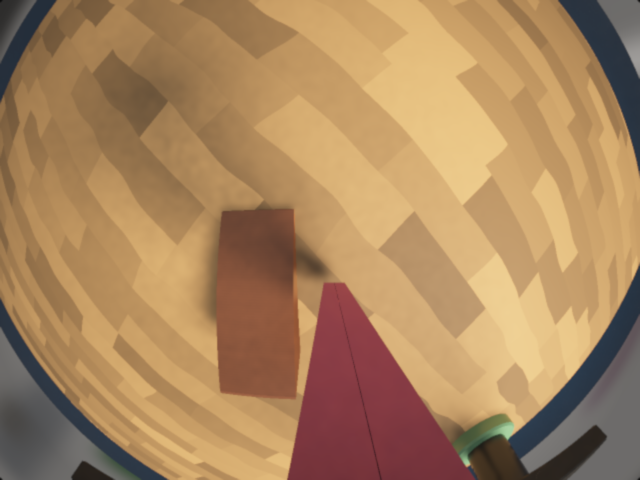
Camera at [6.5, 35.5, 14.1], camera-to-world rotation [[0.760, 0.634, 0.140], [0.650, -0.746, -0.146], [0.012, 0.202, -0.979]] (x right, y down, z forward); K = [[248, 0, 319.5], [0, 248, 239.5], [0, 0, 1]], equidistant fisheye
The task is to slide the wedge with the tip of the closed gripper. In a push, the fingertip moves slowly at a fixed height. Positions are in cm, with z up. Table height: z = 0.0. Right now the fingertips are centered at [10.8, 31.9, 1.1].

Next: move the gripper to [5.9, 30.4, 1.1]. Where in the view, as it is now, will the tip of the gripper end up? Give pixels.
[249, 254]

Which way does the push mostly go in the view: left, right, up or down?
left

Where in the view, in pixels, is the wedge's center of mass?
[259, 319]

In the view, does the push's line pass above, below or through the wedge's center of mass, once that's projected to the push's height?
Above it

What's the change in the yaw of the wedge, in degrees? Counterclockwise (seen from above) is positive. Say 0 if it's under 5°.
33

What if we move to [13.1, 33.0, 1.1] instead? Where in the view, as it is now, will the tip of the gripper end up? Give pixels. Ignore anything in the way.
[375, 298]

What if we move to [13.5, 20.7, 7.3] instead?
[247, 472]

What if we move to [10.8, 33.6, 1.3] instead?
[353, 268]

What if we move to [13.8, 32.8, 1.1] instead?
[380, 306]

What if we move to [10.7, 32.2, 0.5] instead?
[334, 280]

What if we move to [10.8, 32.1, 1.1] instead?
[335, 286]
